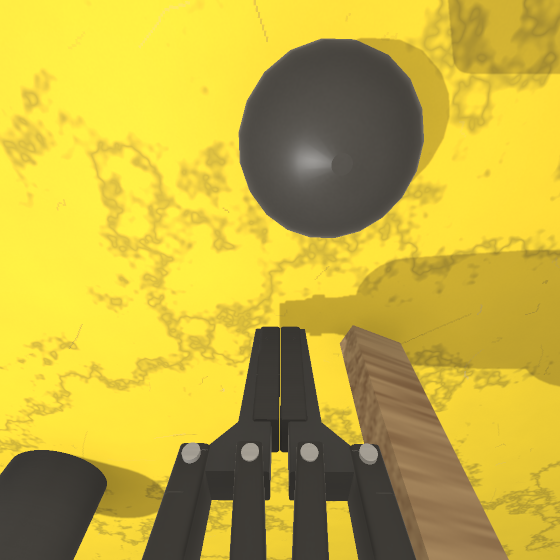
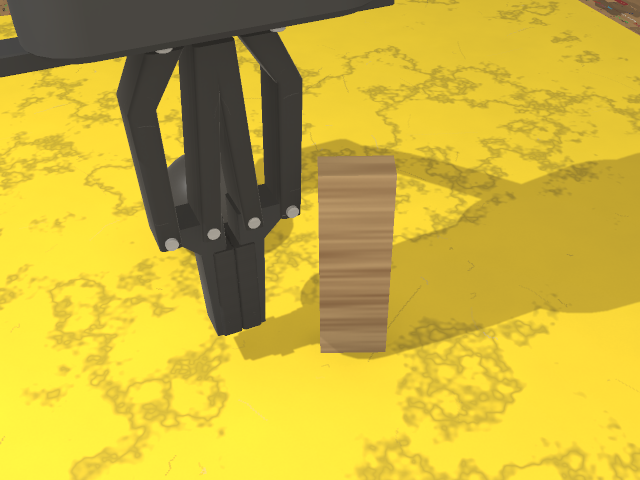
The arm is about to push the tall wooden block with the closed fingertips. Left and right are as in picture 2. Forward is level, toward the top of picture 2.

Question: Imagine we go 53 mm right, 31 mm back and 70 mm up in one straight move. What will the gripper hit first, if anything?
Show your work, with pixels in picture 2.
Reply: Path of the gripper's tip: (236, 317) to (377, 225)
Height above the table: 18 mm to 88 mm
After 12 mm, a finger hits the tall wooden block at (318, 171).
Answer: The tall wooden block
